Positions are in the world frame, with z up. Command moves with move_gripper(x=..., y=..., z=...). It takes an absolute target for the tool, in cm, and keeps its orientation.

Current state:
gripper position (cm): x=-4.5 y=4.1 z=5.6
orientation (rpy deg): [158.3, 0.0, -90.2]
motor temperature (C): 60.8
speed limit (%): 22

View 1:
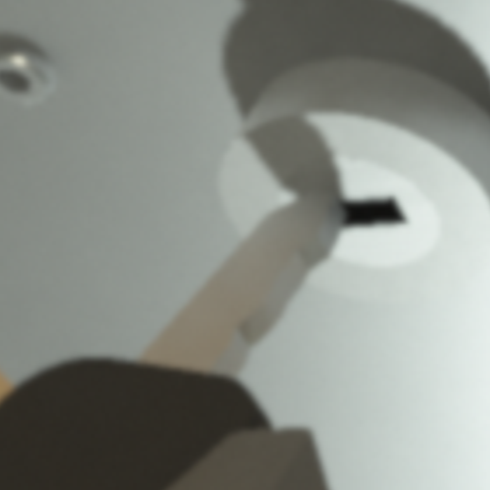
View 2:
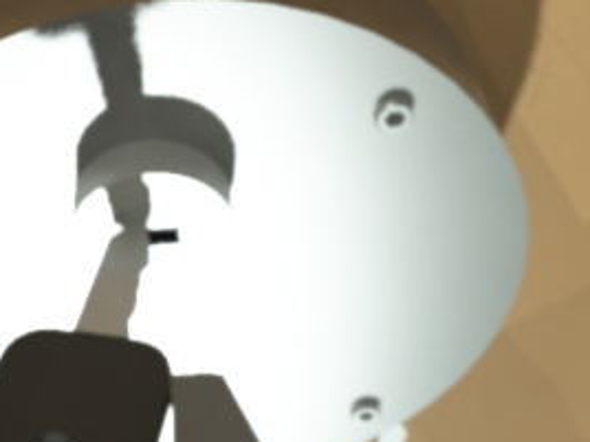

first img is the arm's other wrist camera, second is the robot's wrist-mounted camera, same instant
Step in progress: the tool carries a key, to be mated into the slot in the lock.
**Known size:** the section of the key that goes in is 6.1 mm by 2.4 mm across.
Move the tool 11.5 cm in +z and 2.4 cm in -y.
move_gripper(x=-4.5, y=1.7, z=17.1)
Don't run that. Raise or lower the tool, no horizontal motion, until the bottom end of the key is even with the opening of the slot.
move_gripper(x=-4.5, y=4.1, z=5.6)
